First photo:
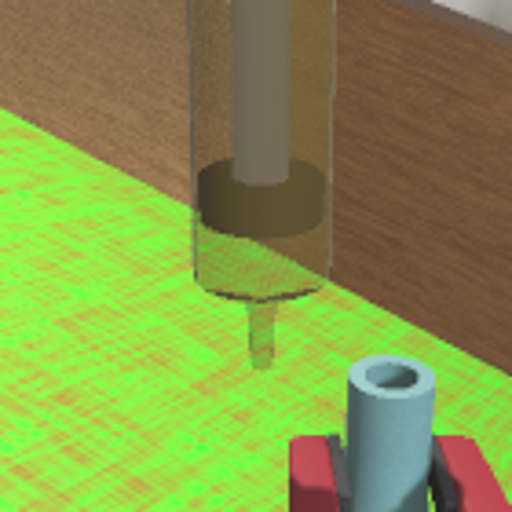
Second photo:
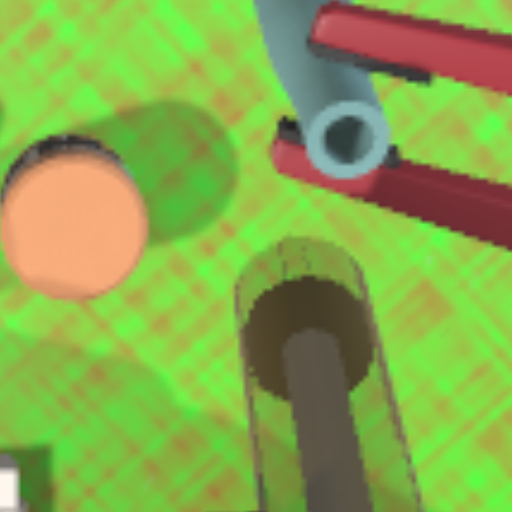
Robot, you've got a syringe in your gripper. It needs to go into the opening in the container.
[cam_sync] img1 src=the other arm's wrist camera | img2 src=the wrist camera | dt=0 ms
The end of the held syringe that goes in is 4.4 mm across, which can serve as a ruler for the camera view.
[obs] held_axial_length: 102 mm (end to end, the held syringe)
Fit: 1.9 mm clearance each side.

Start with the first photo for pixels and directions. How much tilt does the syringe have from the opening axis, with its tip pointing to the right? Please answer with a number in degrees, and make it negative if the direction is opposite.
1
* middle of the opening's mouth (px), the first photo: (392, 376)
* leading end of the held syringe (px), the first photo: (261, 365)
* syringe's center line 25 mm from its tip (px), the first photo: (261, 212)
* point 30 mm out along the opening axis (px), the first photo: (404, 190)
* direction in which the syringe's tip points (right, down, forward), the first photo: [0.02, 0.92, 0.39]
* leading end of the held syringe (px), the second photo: (290, 244)
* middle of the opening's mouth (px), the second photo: (348, 140)
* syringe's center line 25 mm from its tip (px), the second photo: (306, 331)
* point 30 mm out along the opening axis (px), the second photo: (380, 236)
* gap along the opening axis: 0.2 mm
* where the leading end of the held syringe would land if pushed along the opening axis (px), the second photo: (290, 243)
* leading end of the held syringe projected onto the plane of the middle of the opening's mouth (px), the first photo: (261, 366)

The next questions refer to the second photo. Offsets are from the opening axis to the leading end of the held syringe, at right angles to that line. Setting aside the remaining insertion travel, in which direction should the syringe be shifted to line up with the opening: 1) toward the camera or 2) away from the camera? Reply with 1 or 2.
1
